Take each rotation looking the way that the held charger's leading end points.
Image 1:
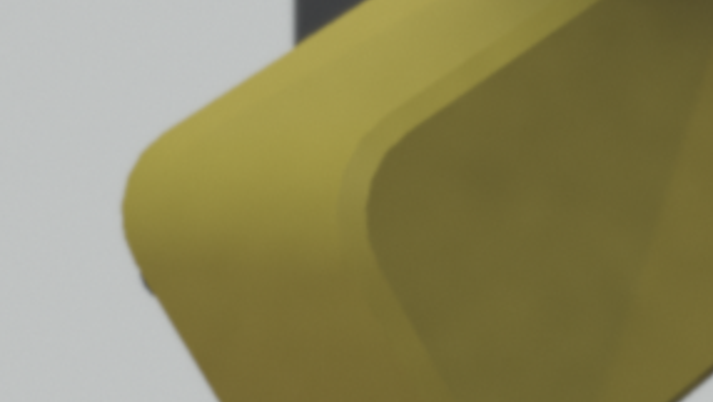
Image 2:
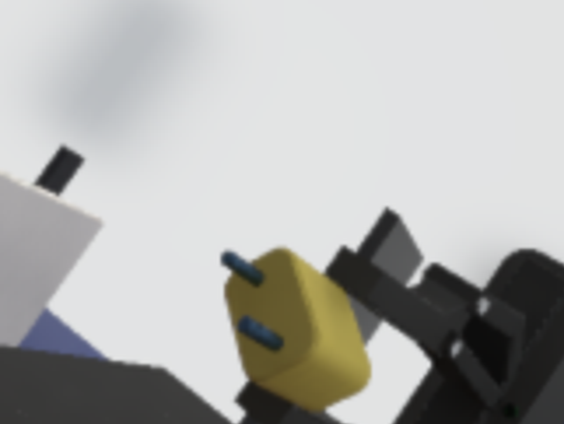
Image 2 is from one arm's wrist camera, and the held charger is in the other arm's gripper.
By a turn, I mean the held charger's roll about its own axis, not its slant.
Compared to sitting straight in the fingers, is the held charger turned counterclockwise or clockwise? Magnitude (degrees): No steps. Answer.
counterclockwise, 32°
